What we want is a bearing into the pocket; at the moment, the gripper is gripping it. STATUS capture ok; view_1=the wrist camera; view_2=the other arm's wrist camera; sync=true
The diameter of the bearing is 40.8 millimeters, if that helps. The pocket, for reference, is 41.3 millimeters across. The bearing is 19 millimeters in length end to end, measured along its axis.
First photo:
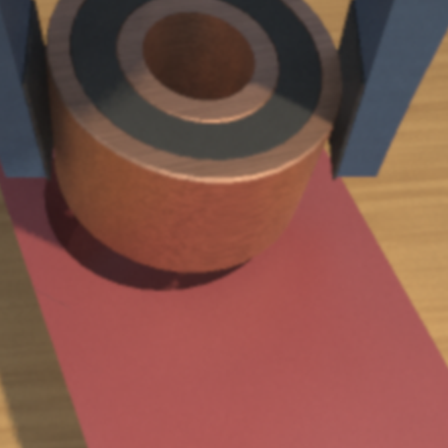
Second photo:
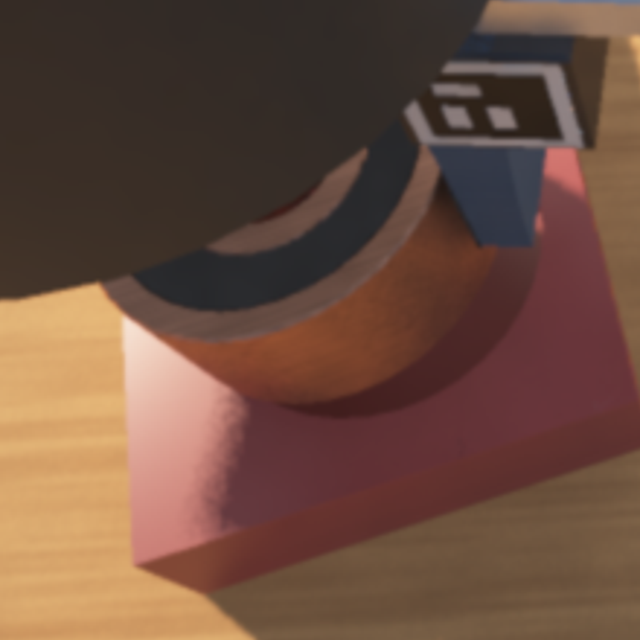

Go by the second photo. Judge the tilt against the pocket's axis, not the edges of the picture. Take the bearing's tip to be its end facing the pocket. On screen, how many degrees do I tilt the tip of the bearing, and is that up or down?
2.5°, up
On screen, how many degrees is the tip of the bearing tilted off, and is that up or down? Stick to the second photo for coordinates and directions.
2.5°, down
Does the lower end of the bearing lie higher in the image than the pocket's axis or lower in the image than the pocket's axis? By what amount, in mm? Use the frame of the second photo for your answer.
lower, 0.2 mm
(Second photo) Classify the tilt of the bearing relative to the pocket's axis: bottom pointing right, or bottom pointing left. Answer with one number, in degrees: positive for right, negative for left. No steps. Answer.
7.3
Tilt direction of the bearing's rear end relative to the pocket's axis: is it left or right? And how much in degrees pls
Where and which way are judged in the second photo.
left, 7.3°
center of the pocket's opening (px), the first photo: [163, 189]
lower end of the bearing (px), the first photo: [180, 164]
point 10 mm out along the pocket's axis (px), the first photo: [161, 140]
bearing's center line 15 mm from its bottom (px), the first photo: [194, 82]
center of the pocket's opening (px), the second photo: [375, 248]
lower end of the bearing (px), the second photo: [338, 234]
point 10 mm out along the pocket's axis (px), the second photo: [352, 216]
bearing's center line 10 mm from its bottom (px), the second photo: [303, 196]
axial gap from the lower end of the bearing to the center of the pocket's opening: 5.0 mm
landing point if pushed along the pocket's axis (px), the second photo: [350, 250]
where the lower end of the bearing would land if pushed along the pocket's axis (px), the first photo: [180, 188]
